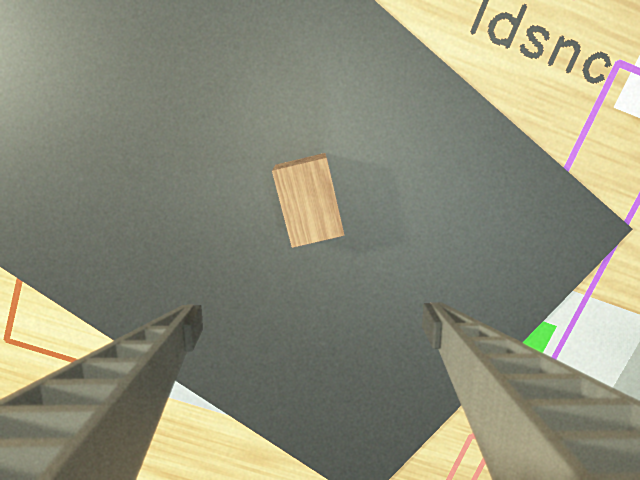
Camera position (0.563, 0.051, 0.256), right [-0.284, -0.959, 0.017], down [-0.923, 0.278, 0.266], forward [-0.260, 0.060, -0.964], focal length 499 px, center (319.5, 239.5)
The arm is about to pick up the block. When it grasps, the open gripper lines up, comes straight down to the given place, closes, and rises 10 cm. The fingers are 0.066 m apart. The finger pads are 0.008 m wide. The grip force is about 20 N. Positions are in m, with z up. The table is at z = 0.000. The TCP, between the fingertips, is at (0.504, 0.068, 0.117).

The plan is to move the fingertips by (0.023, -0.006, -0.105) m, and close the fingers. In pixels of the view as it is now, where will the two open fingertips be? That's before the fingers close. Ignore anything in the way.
(243, 182) and (378, 181)

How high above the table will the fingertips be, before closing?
0.012 m

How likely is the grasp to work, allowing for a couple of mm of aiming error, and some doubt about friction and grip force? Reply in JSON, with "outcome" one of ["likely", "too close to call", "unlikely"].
{"outcome": "likely"}

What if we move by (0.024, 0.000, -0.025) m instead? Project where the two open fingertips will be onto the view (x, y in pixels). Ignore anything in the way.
(194, 223) and (390, 222)

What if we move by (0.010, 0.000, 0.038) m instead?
(152, 348) and (448, 345)

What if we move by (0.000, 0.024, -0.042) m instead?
(166, 288) and (339, 287)

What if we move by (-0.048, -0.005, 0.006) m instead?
(265, 454) and (475, 451)

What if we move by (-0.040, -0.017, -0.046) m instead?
(298, 345) and (459, 343)

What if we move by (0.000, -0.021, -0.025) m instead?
(274, 270) and (464, 269)

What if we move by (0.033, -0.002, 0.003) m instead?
(164, 214) and (403, 212)

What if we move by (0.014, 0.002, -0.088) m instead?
(228, 211) and (370, 210)
